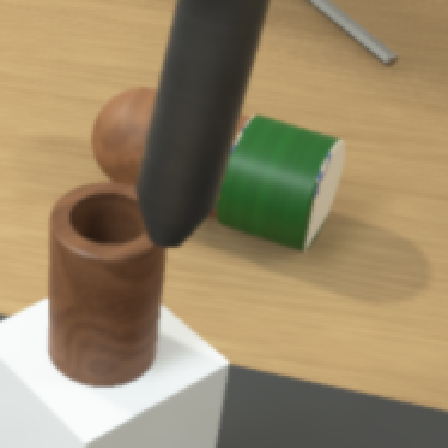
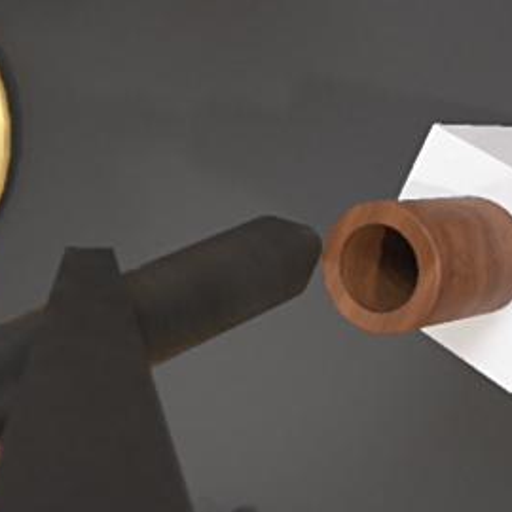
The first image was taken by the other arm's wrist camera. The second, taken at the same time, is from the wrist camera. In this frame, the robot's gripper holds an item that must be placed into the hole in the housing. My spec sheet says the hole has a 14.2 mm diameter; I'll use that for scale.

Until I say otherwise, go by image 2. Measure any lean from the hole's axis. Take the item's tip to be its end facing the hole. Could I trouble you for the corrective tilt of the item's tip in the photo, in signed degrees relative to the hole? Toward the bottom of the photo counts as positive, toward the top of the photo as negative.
+12°
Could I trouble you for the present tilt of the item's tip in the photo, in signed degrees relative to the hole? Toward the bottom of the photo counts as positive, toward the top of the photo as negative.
-12°
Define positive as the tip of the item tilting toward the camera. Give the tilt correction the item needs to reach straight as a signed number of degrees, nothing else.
-5
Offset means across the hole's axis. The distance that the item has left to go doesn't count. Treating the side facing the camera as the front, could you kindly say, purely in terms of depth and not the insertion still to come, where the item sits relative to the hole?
Behind it
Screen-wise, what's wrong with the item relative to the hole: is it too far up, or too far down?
It's too far up on the screen.
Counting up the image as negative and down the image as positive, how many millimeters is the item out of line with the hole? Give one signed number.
-5.2 mm
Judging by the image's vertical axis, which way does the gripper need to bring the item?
Down
